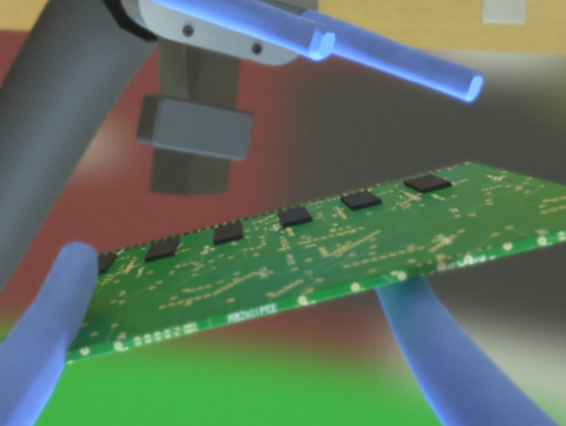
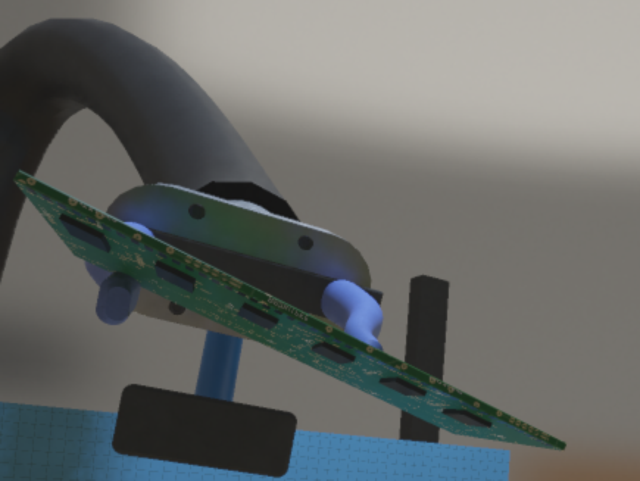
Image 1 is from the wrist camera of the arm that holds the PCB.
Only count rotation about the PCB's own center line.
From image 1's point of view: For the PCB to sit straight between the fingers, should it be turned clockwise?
yes

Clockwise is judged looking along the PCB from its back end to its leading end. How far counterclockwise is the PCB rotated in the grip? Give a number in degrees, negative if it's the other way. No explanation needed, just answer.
13.4

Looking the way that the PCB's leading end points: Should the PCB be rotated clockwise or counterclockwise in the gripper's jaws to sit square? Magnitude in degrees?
clockwise, 13.4 deg
